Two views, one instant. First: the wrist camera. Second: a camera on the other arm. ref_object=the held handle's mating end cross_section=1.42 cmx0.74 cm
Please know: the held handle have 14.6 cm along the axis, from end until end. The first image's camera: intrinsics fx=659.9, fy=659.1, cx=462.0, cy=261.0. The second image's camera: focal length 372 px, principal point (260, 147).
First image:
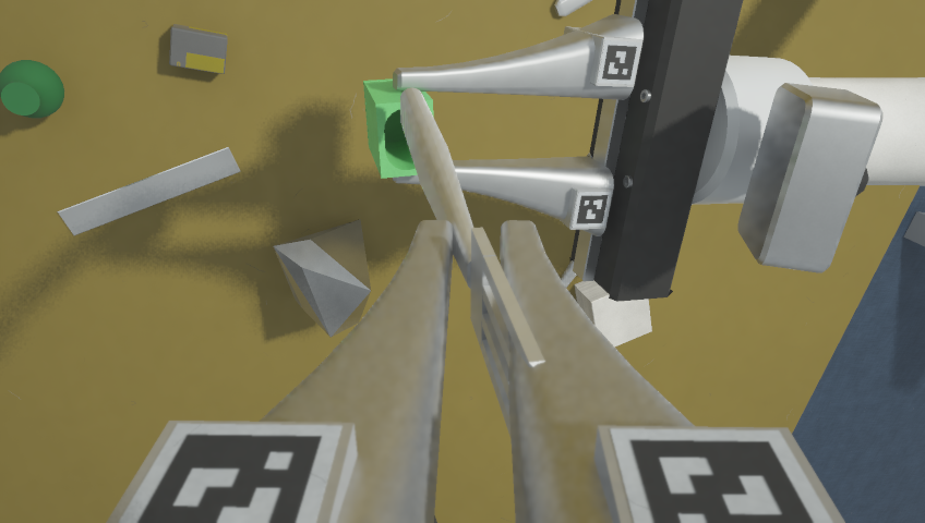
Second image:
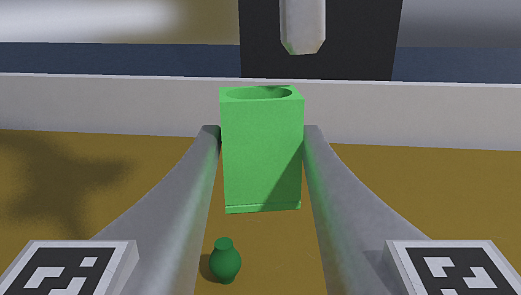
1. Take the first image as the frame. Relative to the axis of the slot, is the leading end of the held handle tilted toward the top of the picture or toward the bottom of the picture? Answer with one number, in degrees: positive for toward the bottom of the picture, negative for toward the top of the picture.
-2
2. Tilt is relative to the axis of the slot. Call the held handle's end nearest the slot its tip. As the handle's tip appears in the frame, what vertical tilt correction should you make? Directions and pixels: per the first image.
Tip tilted down
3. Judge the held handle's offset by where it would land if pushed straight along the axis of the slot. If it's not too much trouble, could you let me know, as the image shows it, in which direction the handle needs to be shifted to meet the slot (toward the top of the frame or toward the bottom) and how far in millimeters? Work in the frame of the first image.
Toward the bottom of the frame, 14.2 mm
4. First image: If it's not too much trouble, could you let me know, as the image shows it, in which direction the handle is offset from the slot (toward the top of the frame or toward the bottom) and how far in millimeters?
Toward the top of the frame, 14.2 mm
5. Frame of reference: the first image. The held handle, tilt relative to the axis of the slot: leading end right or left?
Right
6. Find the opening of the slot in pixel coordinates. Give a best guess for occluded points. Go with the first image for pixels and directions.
(406, 139)
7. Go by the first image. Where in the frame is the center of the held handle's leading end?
(410, 106)
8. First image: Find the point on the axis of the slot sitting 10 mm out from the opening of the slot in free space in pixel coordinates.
(411, 148)
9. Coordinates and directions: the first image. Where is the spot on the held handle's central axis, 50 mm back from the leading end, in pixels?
(432, 161)
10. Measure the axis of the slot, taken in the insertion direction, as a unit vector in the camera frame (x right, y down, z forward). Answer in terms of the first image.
[-0.24, -0.44, 0.87]
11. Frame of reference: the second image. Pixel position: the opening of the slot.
(259, 92)
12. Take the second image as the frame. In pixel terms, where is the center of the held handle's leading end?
(303, 53)
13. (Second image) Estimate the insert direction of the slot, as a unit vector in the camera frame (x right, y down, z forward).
[0.01, 0.92, 0.39]
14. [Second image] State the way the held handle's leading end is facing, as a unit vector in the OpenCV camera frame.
[0.06, 0.94, 0.33]
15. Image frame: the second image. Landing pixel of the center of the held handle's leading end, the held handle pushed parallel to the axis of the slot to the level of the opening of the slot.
(301, 91)
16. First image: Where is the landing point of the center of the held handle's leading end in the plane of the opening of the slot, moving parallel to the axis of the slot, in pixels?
(404, 98)
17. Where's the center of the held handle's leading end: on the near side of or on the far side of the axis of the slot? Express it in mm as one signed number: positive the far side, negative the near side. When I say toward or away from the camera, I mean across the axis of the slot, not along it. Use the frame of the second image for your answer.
2.3
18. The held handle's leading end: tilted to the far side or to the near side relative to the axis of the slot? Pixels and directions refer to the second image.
Near side
